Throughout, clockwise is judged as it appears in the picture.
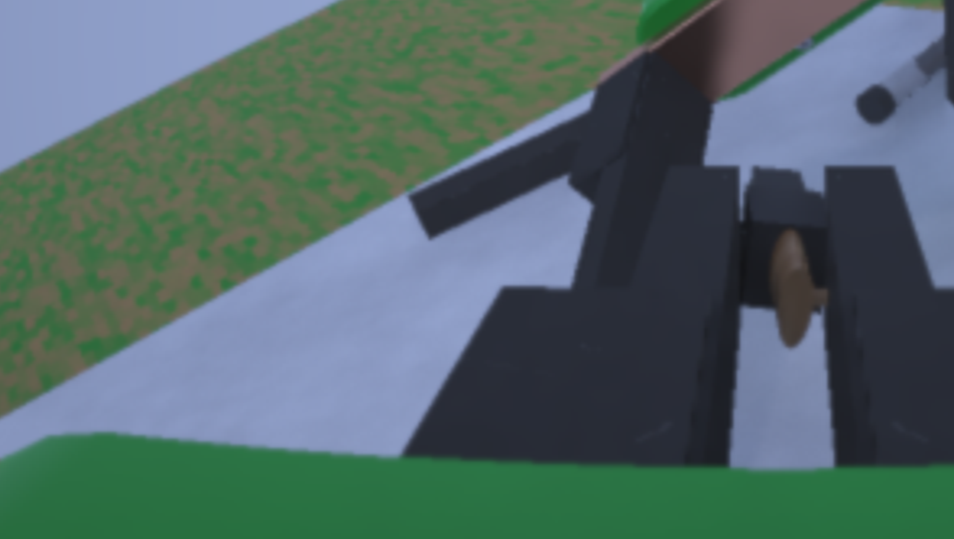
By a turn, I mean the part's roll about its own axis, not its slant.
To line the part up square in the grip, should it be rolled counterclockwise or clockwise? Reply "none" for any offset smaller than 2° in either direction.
Counterclockwise
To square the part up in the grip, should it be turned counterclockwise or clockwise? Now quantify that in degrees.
Counterclockwise, 7°
